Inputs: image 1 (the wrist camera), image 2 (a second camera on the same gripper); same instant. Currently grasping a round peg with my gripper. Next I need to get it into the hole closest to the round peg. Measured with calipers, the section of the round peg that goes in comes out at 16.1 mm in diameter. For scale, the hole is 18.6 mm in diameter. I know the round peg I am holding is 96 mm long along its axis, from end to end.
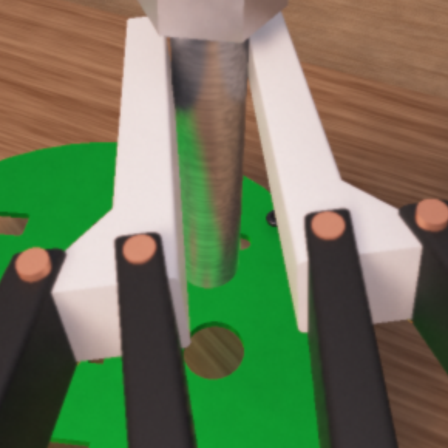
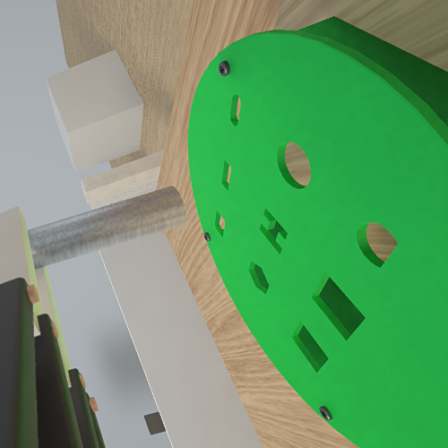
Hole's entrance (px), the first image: [213, 349]
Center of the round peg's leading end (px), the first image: [208, 261]
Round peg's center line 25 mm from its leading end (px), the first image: [208, 197]
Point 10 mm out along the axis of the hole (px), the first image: [212, 330]
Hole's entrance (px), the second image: [293, 165]
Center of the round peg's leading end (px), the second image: [176, 205]
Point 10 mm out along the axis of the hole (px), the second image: [265, 174]
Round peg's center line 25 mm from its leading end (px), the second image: [113, 224]
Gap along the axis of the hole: 44.1 mm
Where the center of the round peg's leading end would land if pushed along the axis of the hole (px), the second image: [294, 165]
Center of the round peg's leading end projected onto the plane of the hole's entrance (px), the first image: [215, 352]

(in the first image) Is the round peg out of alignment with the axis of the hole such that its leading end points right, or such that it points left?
Left

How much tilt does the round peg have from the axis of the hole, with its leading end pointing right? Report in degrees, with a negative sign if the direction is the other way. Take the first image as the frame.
-2.8

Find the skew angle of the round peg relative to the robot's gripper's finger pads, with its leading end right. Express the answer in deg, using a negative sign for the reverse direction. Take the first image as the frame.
-5.0

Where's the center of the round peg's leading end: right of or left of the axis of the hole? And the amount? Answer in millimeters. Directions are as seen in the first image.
0.4 mm right

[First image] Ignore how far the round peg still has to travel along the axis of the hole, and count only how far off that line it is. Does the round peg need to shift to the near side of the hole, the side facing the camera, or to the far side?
far

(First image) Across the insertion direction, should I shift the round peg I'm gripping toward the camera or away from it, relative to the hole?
I should shift it away from the camera.

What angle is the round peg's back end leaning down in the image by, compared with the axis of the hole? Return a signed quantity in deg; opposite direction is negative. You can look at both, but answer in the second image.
-2.1

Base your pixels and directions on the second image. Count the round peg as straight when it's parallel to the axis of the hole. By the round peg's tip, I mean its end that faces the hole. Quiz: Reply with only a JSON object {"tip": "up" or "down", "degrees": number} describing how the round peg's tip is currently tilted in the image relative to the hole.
{"tip": "down", "degrees": 2.1}
